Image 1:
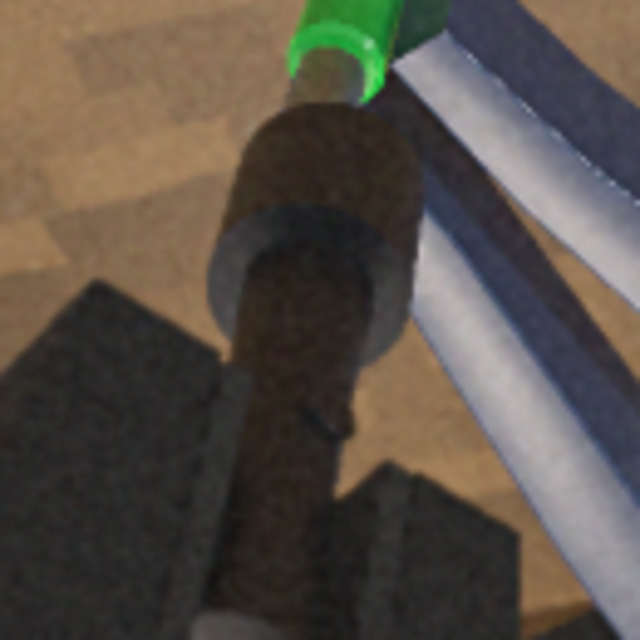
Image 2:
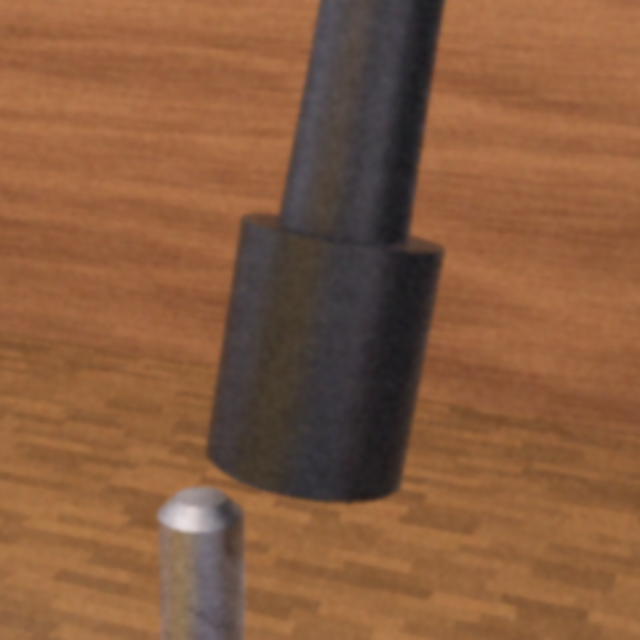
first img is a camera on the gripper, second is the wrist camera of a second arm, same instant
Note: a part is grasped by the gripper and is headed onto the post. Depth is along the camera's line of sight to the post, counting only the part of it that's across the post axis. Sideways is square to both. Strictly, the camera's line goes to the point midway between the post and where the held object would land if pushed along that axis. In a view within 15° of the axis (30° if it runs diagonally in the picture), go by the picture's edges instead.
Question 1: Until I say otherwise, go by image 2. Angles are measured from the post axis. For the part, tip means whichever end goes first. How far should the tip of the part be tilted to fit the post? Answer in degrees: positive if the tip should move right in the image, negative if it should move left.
+9°
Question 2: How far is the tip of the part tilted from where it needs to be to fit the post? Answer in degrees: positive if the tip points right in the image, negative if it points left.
-9°
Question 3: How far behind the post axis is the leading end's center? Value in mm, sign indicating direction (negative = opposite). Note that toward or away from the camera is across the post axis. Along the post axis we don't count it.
2
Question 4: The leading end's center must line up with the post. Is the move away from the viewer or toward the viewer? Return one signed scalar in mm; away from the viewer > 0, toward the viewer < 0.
-2
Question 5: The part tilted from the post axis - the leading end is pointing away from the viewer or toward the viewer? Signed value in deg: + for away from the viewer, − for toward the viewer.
-4
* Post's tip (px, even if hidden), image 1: [280, 232]
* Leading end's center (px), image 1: [332, 184]
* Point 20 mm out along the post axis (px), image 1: [219, 416]
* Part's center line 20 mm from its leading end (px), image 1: [301, 330]
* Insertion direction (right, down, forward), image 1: [0.03, -0.67, 0.74]
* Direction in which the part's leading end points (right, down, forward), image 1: [-0.07, -0.56, 0.83]
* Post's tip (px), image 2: [201, 497]
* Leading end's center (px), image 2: [302, 469]
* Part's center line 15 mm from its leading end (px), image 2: [341, 238]
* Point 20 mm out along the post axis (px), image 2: [196, 180]
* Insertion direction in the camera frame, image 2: [0.01, 0.97, 0.26]
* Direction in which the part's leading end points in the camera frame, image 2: [-0.15, 0.97, 0.19]
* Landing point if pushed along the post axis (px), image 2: [302, 485]
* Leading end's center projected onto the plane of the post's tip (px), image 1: [335, 175]
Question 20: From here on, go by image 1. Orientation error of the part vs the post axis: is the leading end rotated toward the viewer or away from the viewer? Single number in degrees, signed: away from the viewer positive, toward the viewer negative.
10
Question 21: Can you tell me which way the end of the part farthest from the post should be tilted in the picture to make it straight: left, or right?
Left
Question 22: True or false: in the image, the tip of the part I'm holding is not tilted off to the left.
False
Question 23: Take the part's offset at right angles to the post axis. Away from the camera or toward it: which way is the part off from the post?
toward
